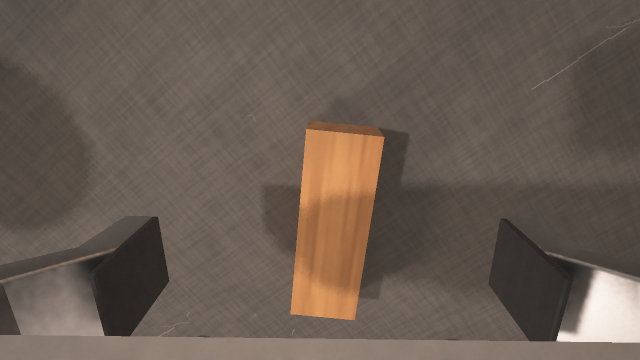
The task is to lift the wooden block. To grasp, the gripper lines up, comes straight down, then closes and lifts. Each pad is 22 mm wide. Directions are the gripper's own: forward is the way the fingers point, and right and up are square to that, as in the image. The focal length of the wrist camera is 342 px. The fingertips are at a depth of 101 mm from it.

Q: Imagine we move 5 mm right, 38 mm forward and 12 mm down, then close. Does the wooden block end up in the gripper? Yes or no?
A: Yes
